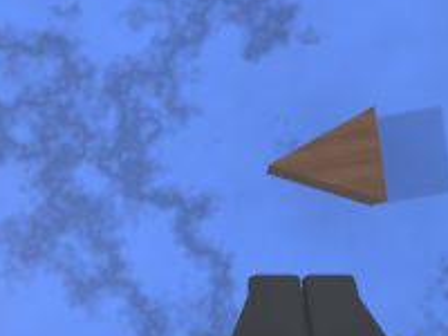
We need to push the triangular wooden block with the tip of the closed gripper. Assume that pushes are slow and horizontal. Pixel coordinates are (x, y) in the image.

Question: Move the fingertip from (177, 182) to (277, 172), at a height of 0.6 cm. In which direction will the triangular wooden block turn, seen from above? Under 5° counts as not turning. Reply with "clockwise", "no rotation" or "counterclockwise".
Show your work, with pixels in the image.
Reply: In the image, it goes mostly right.
The center of mass is at (337, 162). Projected to the push's height, it's at (333, 165).
The push's line passes through the center of mass.
Pushing right, through the center of mass, slides it with almost no turn.
Answer: no rotation
